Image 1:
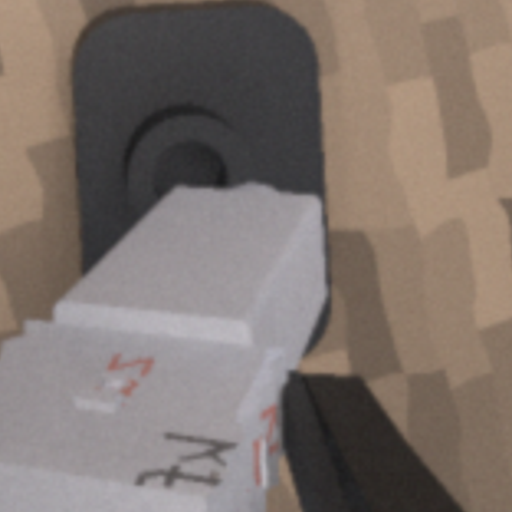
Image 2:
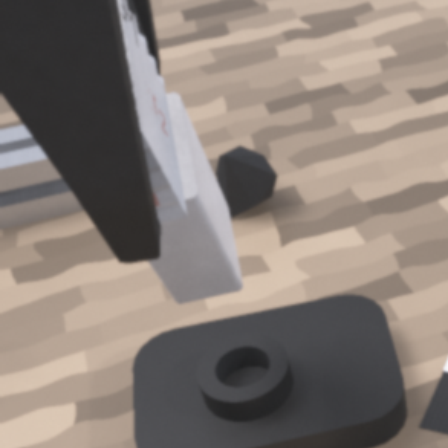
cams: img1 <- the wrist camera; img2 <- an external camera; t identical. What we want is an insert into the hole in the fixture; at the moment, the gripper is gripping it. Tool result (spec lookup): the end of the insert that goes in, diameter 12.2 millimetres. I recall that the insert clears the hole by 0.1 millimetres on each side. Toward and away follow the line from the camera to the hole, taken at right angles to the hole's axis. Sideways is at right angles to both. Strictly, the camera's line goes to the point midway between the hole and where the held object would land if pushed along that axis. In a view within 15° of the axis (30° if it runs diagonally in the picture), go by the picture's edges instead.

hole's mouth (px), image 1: x=190, y=178
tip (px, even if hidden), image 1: x=257, y=226
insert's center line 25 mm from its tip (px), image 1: x=213, y=292
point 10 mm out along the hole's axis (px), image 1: x=201, y=198
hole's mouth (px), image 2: x=242, y=366
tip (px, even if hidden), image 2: x=209, y=266
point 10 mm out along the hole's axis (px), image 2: x=233, y=336
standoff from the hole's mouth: 27.0 mm
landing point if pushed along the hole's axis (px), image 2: x=235, y=351
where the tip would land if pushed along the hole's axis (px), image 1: x=221, y=169
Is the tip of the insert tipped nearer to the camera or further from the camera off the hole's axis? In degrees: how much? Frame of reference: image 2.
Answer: 24° further
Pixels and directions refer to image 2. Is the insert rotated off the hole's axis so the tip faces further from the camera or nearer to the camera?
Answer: further
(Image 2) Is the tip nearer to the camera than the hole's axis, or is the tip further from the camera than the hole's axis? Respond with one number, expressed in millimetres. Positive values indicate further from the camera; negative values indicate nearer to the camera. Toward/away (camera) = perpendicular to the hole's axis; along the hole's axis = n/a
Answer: 5.2
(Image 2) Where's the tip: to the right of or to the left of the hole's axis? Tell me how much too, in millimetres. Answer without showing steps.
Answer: 0.6 mm left
